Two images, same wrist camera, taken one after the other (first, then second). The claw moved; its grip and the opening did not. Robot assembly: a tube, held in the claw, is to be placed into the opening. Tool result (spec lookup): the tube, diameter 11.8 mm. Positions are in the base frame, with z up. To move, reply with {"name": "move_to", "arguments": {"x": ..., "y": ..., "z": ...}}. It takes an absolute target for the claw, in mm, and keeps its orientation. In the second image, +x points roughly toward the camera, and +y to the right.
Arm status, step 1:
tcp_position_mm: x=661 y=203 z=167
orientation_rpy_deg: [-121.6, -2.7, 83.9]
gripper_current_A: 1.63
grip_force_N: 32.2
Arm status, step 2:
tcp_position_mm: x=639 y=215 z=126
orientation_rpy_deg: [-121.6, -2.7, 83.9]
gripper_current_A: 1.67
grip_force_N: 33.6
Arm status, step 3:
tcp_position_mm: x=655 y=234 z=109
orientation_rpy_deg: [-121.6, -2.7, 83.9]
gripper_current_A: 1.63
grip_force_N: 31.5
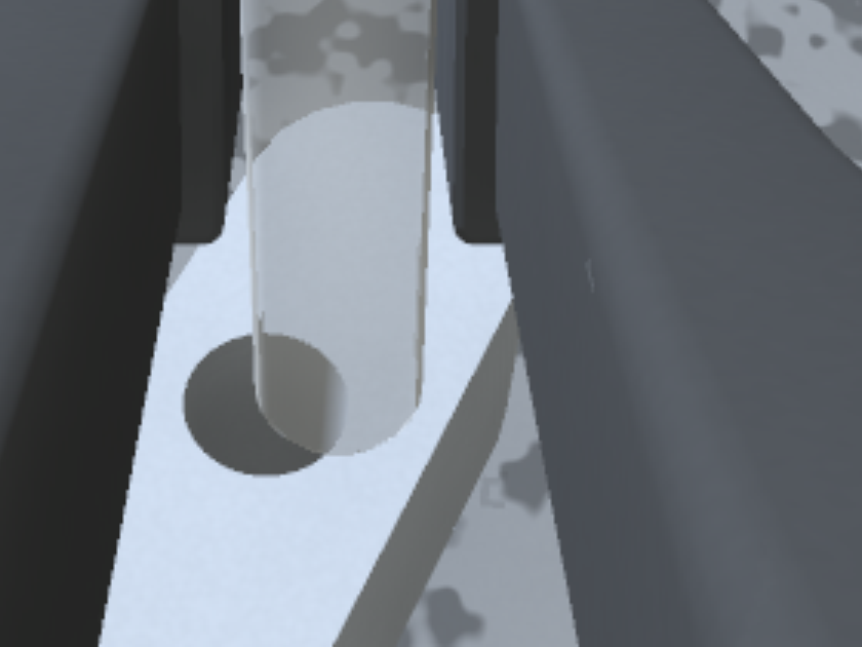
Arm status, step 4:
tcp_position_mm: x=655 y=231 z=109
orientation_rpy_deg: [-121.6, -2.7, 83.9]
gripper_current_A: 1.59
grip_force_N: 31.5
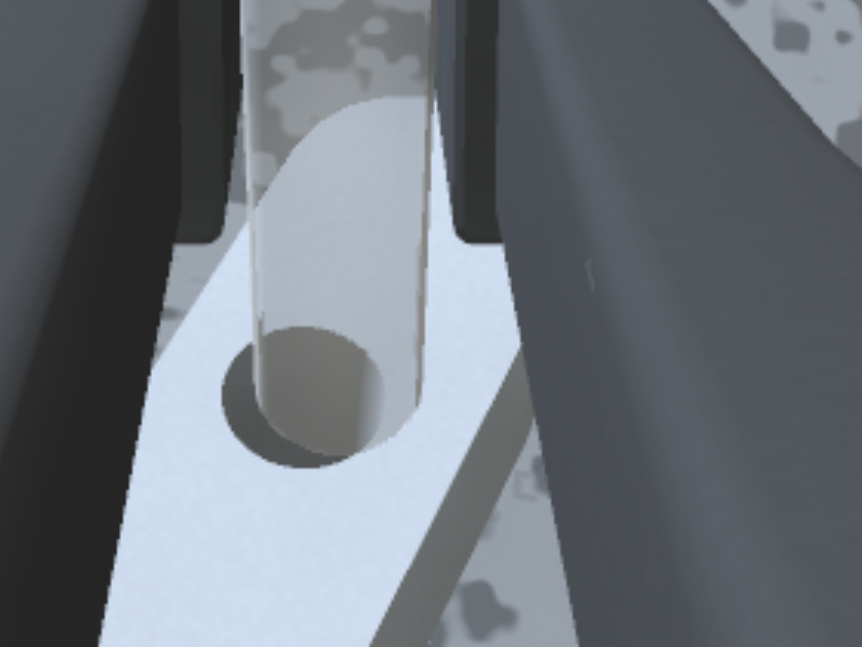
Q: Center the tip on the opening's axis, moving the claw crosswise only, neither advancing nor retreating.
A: {"name": "move_to", "arguments": {"x": 649, "y": 229, "z": 109}}
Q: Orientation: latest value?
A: [-121.6, -2.7, 83.9]
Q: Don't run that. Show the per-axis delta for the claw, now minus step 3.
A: x=0 y=-3 z=0
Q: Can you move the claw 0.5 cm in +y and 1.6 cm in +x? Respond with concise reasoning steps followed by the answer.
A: Now at x=655 y=231 z=109
Move by x=16 y=5 z=0
x: 655 + 16 = 671
y: 231 + 5 = 236
z: 109 + 0 = 109
So: {"name": "move_to", "arguments": {"x": 671, "y": 236, "z": 109}}
